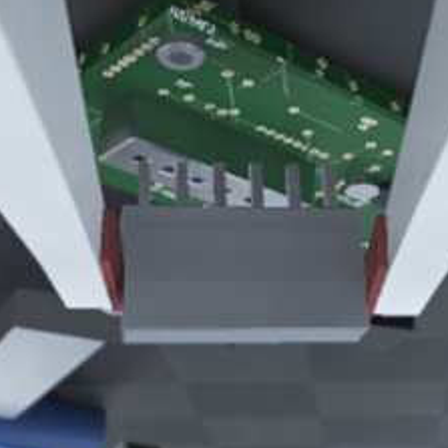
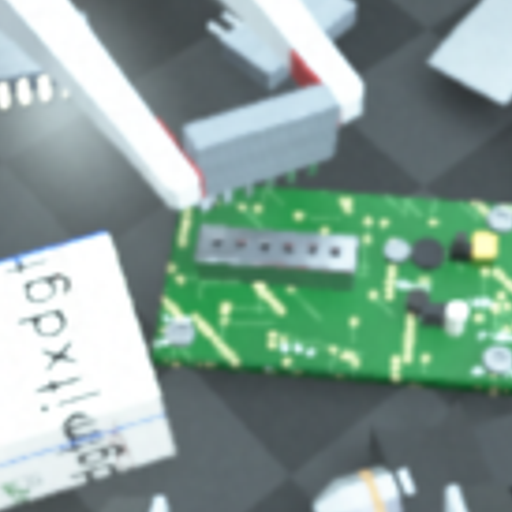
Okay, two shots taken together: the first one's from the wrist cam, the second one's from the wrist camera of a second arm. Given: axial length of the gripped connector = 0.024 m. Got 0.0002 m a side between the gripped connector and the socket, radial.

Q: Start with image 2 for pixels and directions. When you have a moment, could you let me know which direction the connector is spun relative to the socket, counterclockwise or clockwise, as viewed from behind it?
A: Counterclockwise
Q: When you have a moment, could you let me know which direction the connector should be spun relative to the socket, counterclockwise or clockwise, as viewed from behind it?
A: Clockwise
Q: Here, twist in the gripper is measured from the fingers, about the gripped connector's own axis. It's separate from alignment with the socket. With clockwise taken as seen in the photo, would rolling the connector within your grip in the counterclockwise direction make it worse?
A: No
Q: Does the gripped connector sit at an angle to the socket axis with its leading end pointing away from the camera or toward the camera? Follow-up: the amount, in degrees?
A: away, 1 deg
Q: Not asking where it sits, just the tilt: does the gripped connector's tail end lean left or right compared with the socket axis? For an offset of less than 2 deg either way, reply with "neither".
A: right
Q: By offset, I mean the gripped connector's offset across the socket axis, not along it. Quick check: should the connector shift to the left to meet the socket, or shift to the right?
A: It should shift to the right.
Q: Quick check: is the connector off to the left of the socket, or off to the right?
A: It's off to the left.
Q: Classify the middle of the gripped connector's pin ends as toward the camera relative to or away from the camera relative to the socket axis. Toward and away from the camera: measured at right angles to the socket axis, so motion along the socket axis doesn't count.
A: away
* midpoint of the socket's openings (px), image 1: (211, 187)
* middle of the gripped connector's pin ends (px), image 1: (236, 165)
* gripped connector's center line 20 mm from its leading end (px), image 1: (244, 306)
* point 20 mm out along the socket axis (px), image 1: (206, 314)
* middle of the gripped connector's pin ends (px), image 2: (258, 189)
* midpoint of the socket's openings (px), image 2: (276, 247)
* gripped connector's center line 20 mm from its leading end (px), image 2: (263, 127)
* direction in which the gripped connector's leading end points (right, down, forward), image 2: [-0.08, 0.43, 0.90]
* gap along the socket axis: 3 mm
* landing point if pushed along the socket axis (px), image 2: (258, 197)
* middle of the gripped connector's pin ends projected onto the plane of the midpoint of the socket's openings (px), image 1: (237, 145)
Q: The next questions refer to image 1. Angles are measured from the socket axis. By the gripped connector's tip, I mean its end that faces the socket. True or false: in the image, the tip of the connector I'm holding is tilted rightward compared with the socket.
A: False
